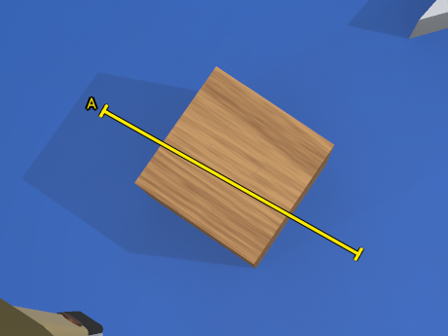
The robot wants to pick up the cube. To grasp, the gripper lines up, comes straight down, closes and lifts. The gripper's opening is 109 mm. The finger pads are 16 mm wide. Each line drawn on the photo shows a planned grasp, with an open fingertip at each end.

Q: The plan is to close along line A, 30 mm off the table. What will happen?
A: It's held firmly, and lifts cleanly.
